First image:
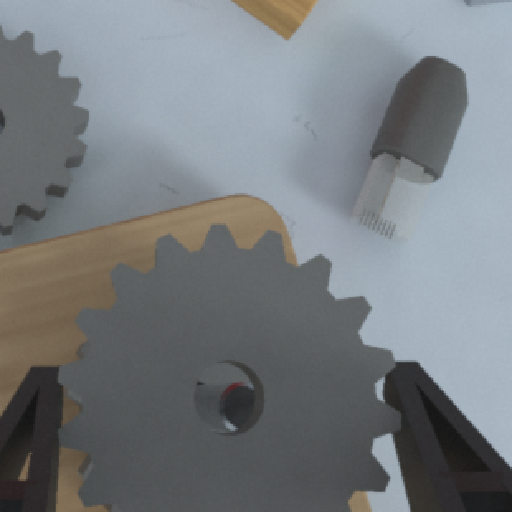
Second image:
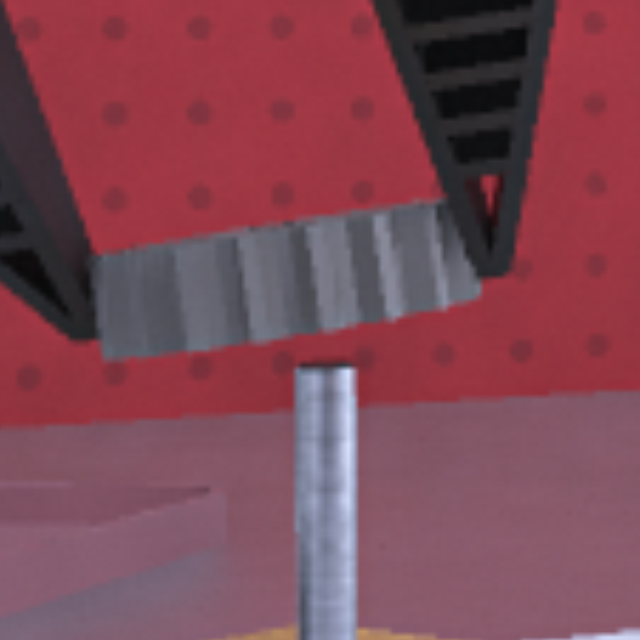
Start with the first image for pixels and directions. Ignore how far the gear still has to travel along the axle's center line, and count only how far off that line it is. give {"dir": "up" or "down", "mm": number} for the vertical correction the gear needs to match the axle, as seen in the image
{"dir": "down", "mm": 1.3}

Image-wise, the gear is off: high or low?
High

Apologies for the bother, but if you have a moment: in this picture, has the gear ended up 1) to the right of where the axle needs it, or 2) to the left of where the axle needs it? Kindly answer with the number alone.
2

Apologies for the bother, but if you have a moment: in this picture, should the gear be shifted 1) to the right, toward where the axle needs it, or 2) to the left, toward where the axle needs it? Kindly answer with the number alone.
1

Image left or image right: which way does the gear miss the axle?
Image left

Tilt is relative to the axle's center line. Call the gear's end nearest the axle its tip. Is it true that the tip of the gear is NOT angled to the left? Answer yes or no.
yes
